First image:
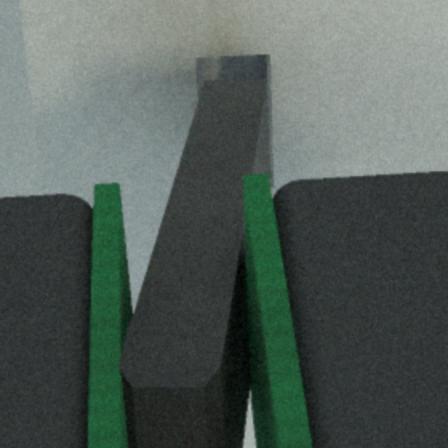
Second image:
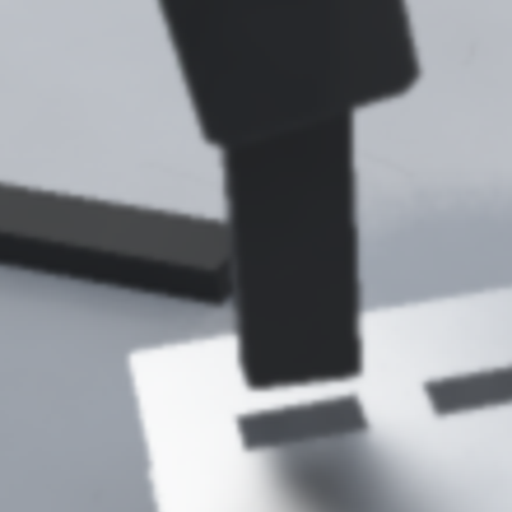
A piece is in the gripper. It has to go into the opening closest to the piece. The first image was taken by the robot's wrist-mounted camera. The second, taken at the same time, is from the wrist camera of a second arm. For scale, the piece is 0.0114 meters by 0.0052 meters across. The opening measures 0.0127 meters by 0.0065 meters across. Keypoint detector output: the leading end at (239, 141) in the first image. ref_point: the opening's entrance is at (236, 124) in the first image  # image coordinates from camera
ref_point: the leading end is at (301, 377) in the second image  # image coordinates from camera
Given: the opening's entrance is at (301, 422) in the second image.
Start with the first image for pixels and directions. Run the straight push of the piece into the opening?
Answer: No. Swing the piece's back end 7° right and 4° away from the camera, pivoting on its leading end. Then slide it straight in.
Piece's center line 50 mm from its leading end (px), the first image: (179, 446)
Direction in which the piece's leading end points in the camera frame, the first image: [0.03, -0.46, 0.89]
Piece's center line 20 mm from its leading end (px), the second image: (288, 178)
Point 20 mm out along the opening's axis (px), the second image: (281, 242)
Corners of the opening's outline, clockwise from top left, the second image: (233, 415), (357, 393), (370, 429), (244, 451)
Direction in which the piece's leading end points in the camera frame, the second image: [0.03, 0.81, 0.58]
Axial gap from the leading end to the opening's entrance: 5 mm
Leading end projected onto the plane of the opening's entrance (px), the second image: (305, 421)
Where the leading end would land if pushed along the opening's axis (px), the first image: (235, 120)

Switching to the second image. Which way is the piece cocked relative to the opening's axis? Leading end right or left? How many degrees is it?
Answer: Left, 3°

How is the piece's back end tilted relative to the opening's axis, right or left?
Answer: Right
